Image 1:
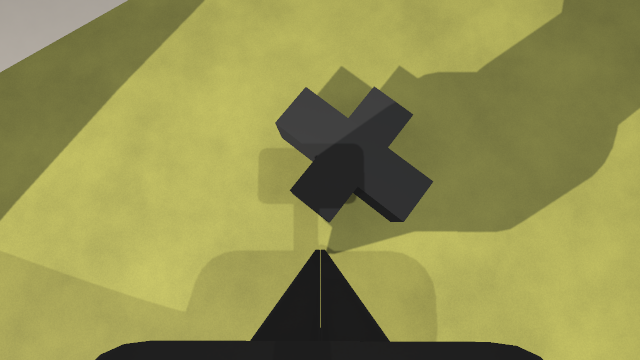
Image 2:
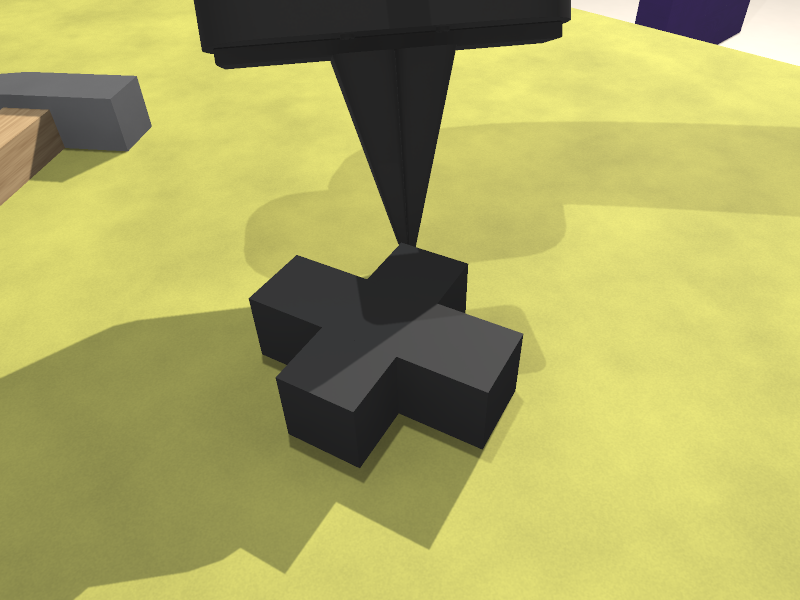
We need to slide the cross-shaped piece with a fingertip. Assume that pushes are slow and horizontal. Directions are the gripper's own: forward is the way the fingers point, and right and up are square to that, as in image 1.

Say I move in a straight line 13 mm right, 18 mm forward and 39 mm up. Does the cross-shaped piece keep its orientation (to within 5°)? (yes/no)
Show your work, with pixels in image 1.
The push goes from [320, 258] to [341, 185].
In image 1, it goes mostly up.
The center of mass is at [350, 157].
The push's line passes through the center of mass.
Pushing up, through the center of mass, slides it with almost no turn.
Answer: yes
